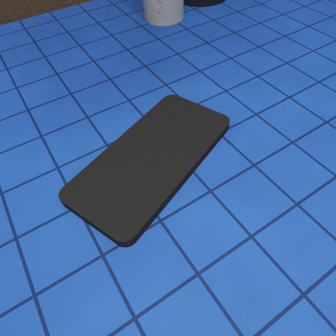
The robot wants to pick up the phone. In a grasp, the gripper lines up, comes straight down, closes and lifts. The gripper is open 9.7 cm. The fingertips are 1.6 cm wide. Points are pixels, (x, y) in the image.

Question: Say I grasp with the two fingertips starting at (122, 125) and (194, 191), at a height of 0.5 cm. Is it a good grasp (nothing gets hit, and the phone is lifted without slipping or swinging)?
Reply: No.
